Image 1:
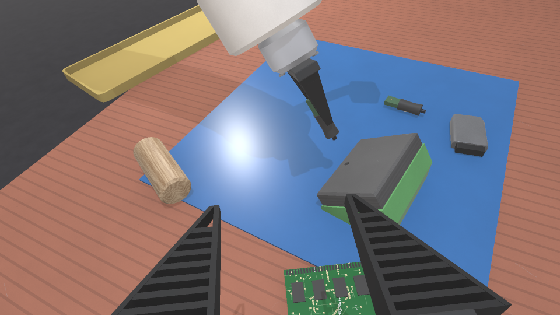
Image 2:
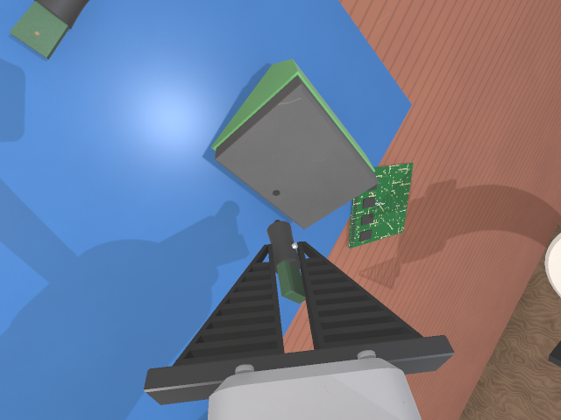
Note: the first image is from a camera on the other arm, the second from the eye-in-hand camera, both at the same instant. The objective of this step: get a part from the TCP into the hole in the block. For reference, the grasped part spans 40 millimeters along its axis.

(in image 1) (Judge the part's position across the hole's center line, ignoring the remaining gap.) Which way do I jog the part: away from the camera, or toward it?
toward

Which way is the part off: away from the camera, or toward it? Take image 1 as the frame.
away

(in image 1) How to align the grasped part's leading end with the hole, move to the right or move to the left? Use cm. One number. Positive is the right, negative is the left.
-0.12

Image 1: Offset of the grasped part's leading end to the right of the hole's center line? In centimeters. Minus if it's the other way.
0.12

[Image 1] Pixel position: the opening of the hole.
(346, 163)

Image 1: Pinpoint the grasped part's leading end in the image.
(334, 139)

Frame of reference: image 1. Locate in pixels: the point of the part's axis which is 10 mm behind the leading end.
(329, 129)

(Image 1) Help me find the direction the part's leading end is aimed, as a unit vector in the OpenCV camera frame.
[0.50, 0.76, 0.41]

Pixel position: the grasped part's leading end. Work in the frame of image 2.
(277, 222)

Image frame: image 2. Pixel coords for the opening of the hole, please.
(276, 193)

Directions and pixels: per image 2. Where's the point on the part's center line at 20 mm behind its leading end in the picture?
(285, 255)

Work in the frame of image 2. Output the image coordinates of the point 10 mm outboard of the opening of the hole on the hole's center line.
(278, 205)

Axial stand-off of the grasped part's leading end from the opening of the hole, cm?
2.34 cm

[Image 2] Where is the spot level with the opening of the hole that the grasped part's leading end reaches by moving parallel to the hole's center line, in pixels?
(273, 191)

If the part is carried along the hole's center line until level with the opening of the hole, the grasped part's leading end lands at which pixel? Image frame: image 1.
(347, 162)
